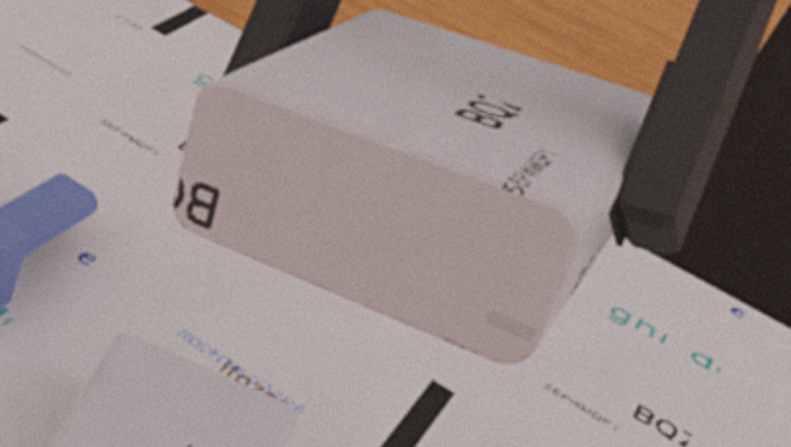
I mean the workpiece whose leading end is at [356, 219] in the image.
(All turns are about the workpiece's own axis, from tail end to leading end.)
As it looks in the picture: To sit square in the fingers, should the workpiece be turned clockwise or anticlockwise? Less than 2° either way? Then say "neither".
anticlockwise
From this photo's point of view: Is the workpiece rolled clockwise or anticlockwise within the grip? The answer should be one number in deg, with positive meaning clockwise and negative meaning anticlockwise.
7.7
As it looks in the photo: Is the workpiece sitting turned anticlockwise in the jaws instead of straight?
no
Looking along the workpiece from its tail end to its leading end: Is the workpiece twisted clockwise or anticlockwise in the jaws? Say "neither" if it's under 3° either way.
anticlockwise
